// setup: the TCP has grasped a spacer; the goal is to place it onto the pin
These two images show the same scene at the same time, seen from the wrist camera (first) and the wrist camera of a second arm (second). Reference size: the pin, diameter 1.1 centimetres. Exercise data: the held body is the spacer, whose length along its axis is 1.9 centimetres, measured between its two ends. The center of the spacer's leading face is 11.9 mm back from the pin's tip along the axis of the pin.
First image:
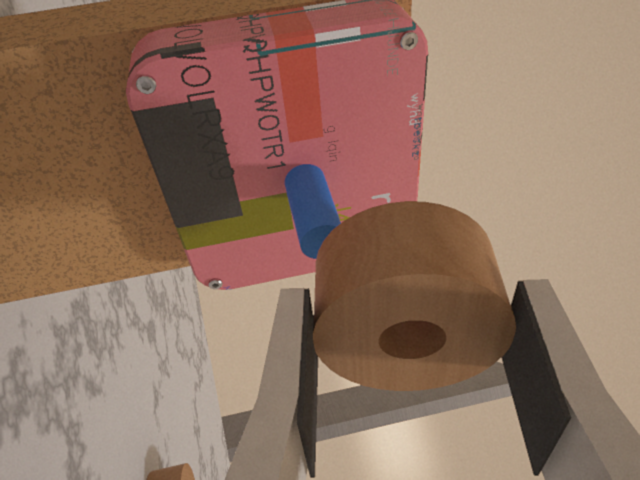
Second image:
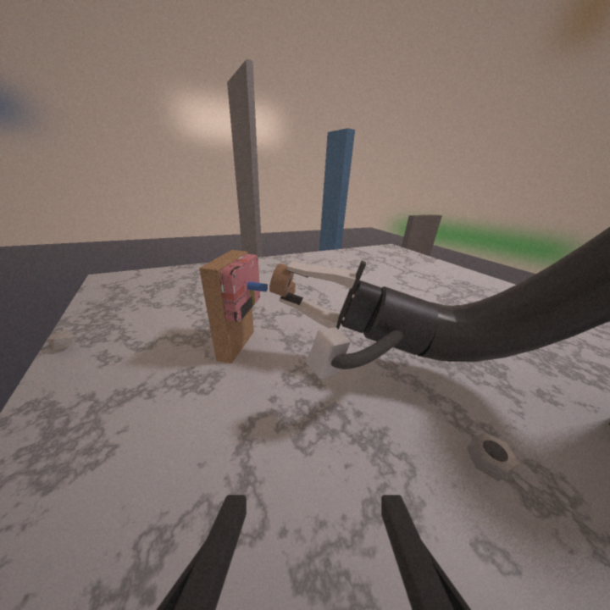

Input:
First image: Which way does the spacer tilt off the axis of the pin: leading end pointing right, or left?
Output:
Right
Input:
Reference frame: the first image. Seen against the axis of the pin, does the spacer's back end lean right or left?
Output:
Left
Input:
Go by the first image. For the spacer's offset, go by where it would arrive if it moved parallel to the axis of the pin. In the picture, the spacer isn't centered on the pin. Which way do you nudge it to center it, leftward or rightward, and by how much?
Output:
Leftward, 15 mm
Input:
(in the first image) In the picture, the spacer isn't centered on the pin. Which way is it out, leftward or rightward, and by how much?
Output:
Rightward, 15 mm
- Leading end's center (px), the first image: (402, 267)
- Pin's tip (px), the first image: (323, 242)
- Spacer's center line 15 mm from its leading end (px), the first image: (409, 322)
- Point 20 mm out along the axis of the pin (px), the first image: (342, 308)
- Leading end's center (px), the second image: (275, 277)
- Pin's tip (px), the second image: (266, 287)
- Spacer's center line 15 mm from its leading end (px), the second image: (286, 281)
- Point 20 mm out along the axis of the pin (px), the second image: (281, 289)
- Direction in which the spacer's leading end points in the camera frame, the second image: [-0.94, -0.33, 0.02]
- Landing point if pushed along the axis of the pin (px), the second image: (266, 276)
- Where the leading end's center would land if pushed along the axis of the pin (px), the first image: (387, 231)
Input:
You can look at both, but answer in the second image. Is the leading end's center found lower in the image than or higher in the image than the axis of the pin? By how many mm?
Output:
Higher, 14 mm
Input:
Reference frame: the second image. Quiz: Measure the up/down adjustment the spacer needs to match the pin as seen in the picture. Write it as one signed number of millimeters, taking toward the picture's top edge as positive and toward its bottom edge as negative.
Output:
-14 mm
